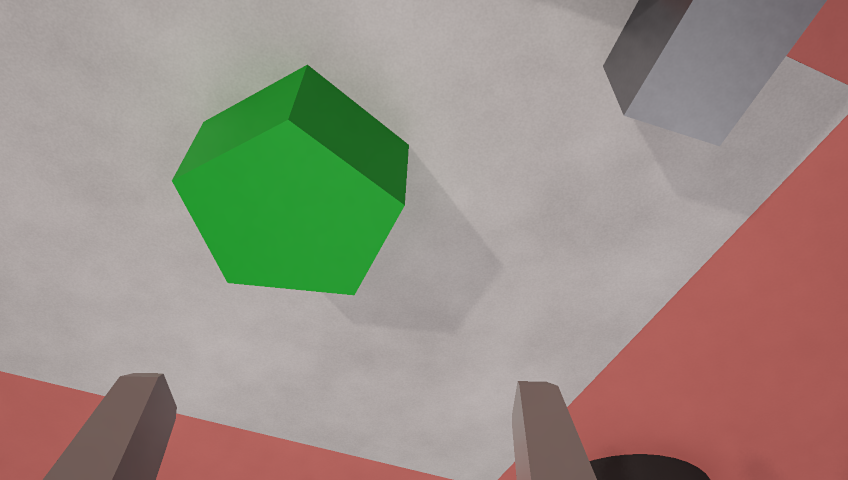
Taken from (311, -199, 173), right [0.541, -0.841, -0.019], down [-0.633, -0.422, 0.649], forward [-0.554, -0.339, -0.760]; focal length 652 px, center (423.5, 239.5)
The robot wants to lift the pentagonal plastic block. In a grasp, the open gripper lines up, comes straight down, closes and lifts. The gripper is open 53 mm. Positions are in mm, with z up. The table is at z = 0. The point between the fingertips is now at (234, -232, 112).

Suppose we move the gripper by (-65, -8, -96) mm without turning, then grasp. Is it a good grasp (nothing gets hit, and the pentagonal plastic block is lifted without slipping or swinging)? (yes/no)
yes

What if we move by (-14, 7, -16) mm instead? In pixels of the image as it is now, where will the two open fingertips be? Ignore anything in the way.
(134, 341) and (426, 348)
